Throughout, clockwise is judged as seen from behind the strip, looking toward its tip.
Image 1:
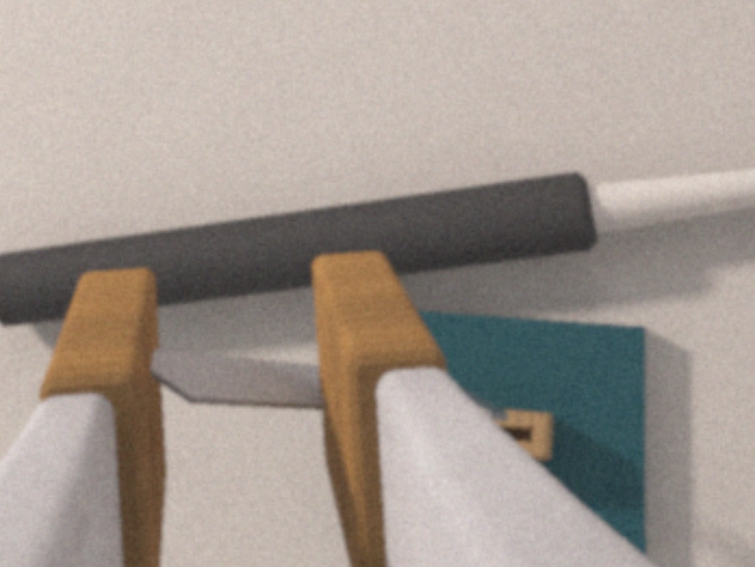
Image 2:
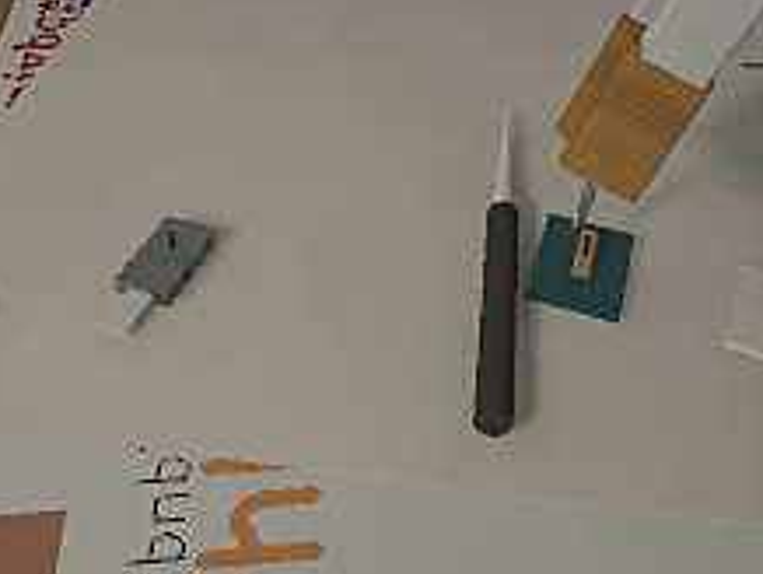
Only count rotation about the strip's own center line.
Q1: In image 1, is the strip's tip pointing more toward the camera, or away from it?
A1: away

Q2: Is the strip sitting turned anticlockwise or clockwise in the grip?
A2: clockwise

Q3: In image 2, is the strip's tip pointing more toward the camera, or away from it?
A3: away
